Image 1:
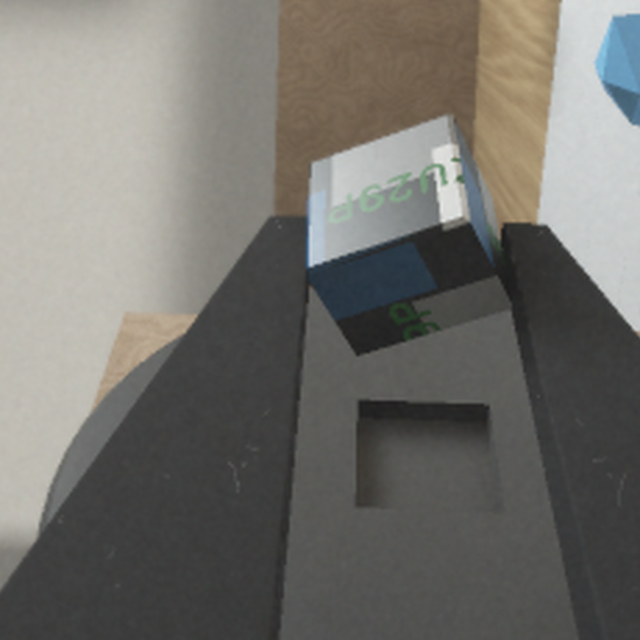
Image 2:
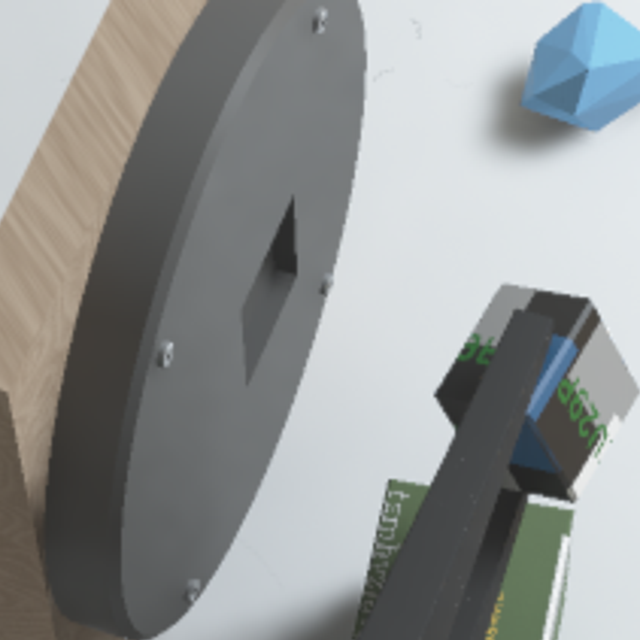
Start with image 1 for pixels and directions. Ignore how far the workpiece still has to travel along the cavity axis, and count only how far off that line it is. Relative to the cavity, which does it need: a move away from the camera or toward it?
away

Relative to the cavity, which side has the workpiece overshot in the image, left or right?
Left

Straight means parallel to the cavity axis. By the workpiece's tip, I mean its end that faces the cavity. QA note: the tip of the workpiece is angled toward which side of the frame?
Right

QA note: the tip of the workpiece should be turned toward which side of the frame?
Left

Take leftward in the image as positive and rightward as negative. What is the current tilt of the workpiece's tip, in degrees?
-24°

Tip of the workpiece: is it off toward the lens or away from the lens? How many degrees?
Away from the lens, 12°

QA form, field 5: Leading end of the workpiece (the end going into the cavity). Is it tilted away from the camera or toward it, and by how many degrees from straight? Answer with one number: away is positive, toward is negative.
12°

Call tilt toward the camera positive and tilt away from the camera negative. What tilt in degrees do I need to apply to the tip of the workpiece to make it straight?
+12°
